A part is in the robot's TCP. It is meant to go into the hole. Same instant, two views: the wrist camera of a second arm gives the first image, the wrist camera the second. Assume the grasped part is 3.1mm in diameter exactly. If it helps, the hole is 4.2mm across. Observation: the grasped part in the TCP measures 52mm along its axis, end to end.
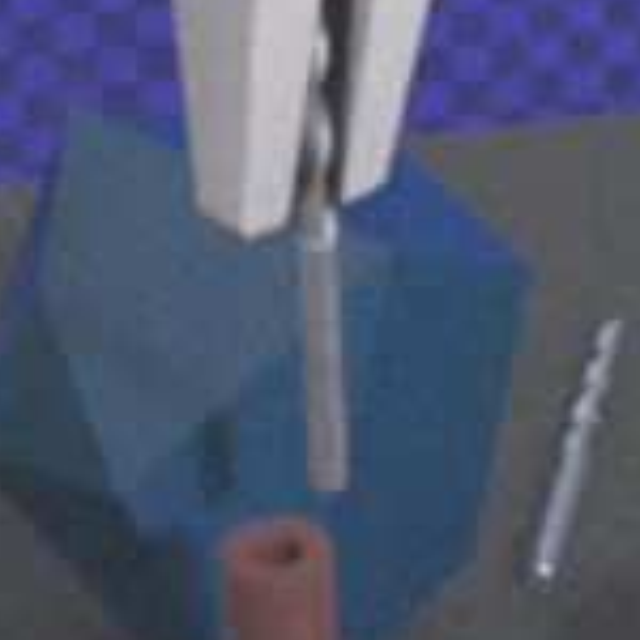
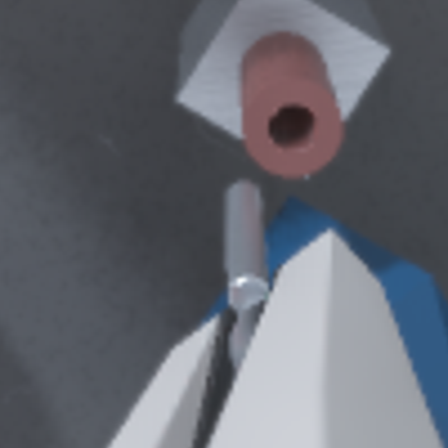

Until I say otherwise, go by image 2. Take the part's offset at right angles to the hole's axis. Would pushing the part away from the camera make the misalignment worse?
Yes
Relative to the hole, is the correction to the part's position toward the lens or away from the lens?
Toward the lens
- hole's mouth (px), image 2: x=292, y=128
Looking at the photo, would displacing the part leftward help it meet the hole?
No
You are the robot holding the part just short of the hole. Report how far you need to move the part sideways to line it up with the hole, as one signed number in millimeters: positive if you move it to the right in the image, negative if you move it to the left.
+5.1 mm
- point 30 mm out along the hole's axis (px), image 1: x=258, y=226
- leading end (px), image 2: x=243, y=197
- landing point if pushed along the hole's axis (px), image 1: x=328, y=505
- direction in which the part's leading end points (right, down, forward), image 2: [-0.09, -0.22, 0.97]
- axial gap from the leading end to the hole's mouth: 2.2 mm
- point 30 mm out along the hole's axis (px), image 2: x=314, y=245
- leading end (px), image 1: x=327, y=483
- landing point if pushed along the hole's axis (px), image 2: x=242, y=189
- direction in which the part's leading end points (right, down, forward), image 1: [0.03, 0.92, 0.39]
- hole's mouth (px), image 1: x=276, y=549
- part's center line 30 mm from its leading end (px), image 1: x=312, y=163
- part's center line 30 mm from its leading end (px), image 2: x=251, y=332
